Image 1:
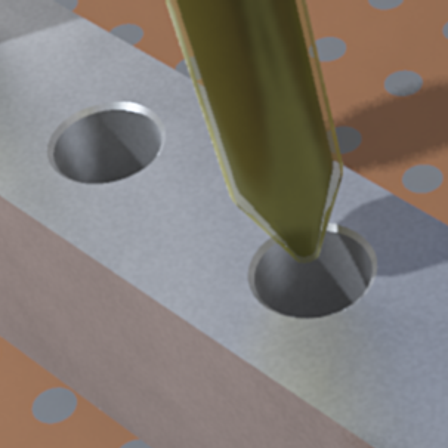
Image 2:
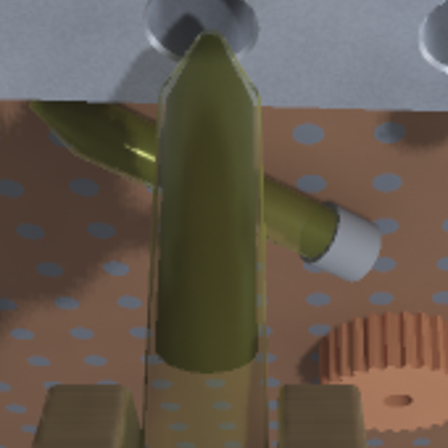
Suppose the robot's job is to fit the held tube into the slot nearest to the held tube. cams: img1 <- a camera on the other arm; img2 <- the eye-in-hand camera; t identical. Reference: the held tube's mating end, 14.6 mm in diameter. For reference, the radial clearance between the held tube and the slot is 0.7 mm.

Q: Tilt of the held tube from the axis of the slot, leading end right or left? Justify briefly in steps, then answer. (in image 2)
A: Leading end at (210, 38)
50 mm back along its center line: (207, 326)
If it were straight, that would be at (189, 333)
The difference has a component of 16.5 px right
At about 8.12 px/mm, that's 16.5 / 8.12 = 2.0 mm
Its rear end leans asin(2.0 / 50) = 2° that way, so its leading end points left
Answer: Left
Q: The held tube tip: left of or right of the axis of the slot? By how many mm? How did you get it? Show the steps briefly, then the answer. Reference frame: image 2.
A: Leading end at (210, 38), slot at (200, 26)
Gap along the axis ≈ 1.6 mm
Pushed straight in, it lands at (211, 30)
Its miss has a component of 10.8 px right
Scale that way ≈ 6.75 px/mm
Offset = 10.8 / 6.75 = 1.6 mm
Answer: 1.6 mm right
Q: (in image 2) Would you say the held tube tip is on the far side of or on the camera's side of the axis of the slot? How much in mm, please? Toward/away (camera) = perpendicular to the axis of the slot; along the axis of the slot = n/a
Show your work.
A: Image 2: leading end at (210, 38), slot at (200, 26)
Image 1: leading end at (306, 252), slot at (312, 269)
Let g be the gap along the axis, d the offset away from image 2's camera, and s the offset to the right in image 2
s ≈ 1.6 mm
In image 2 it looks 1.5 mm out along the axis: 0.7 g + 0.71 d - 0.01 s = 1.5
In image 1 it looks -0.4 mm across the axis (right is positive): 0.85 d - 0.53 s = -0.4
Solving: g = 1.6 mm, d = 0.5 mm
Answer: 0.5 mm to the far side
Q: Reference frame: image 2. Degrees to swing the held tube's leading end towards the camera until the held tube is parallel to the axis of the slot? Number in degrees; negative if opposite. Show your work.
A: Leading end at (210, 38)
50 mm back along its center line: (207, 326)
If it were straight, that would be at (189, 333)
The difference has a component of 8.2 px towards the camera
At about 3.85 px/mm, that's 8.2 / 3.85 = 2.1 mm
Its rear end leans asin(2.1 / 50) = 2° that way, so its leading end points away from the camera
Answer: 2
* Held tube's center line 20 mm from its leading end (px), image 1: (273, 132)
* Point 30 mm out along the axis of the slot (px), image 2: (188, 189)
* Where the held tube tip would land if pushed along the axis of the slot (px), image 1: (308, 261)
